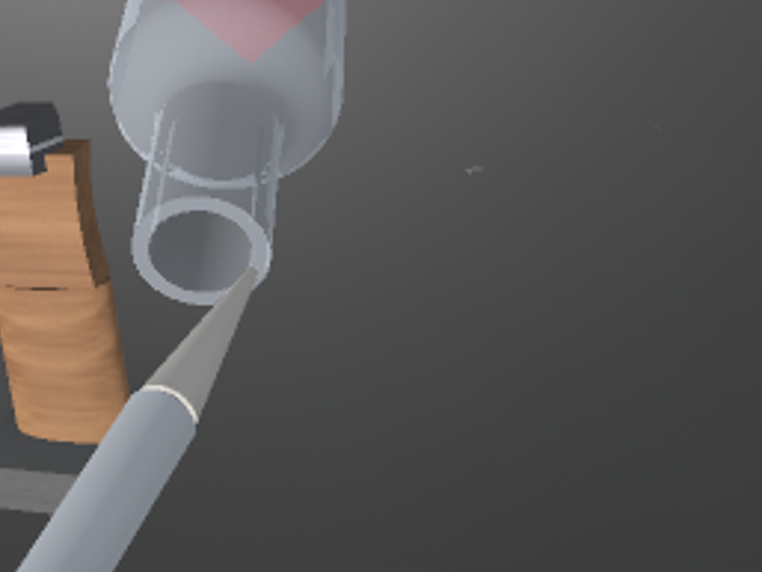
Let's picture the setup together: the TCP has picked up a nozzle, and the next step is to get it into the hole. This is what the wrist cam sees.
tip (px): (253, 271)
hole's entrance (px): (200, 252)
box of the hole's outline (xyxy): [148, 210, 252, 292]
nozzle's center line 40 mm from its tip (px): (84, 540)
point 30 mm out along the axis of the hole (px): (172, 447)
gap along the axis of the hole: 3.6 mm
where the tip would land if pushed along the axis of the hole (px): (255, 250)
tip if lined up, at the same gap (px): (197, 272)
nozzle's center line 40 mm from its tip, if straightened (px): (224, 560)
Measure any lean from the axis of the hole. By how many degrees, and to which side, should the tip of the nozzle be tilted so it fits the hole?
18° to the left
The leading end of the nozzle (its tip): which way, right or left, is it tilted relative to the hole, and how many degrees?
Right, 18°
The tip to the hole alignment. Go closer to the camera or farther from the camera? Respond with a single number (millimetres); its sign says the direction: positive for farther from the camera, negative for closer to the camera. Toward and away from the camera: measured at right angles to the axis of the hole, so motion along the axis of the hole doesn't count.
1.2
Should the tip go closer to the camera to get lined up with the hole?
no
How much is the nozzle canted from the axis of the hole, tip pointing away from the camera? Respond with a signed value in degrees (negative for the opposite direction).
-4
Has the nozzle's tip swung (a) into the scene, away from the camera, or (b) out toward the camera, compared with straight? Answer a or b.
b
